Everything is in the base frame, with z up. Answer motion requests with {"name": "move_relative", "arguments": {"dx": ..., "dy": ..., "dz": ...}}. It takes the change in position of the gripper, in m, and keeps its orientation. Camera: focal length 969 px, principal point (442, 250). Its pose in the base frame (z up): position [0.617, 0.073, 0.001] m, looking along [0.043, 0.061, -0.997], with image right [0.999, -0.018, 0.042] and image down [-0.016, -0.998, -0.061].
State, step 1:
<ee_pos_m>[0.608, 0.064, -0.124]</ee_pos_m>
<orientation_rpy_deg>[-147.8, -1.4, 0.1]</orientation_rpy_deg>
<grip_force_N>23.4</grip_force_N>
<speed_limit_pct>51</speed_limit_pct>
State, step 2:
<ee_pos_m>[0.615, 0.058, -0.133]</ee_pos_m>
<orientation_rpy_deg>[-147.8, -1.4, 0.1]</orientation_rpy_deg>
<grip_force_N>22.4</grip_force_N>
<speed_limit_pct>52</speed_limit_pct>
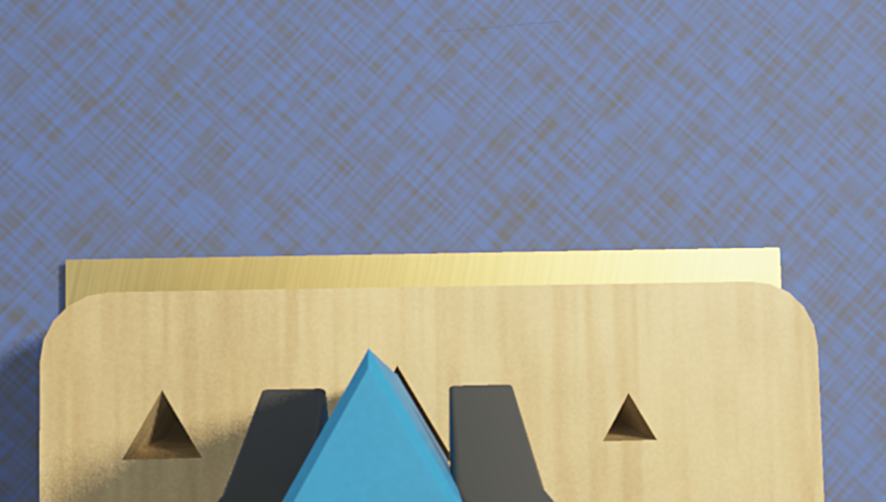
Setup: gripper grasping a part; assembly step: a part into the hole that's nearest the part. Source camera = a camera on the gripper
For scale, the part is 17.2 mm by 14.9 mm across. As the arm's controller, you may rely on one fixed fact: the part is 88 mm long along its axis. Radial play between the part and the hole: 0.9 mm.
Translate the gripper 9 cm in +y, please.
{"name": "move_relative", "arguments": {"dx": 0.000, "dy": 0.090, "dz": 0.000}}
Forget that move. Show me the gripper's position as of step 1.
[0.608, 0.064, -0.124]
